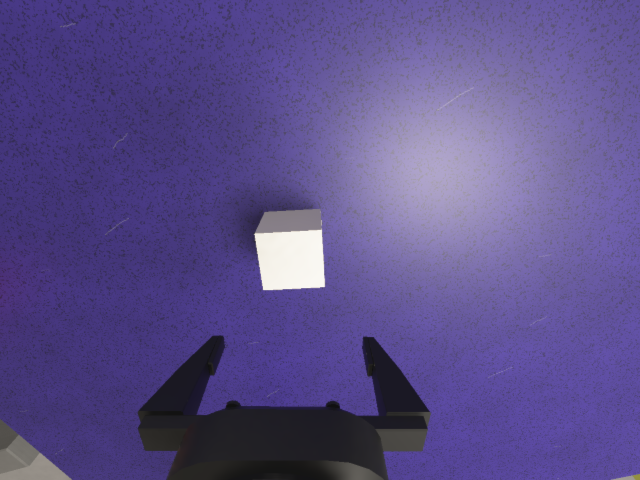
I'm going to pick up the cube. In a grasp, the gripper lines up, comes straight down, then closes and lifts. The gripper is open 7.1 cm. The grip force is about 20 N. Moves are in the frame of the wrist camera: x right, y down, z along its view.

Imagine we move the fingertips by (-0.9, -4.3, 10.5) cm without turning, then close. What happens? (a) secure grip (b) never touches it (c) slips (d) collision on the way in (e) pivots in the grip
a

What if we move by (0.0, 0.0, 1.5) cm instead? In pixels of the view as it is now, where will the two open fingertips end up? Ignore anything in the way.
(232, 332) and (358, 333)

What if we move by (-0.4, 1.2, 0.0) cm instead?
(215, 364) and (353, 365)
